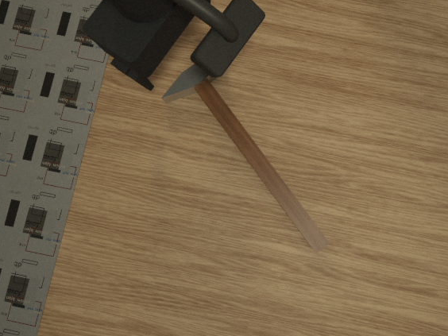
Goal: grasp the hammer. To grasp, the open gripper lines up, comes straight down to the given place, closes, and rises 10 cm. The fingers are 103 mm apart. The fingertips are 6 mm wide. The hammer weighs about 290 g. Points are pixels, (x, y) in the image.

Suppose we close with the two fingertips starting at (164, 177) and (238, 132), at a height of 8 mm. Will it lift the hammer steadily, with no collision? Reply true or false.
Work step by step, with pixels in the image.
Way in: a finger hits the hammer at (236, 128).
Answer: false
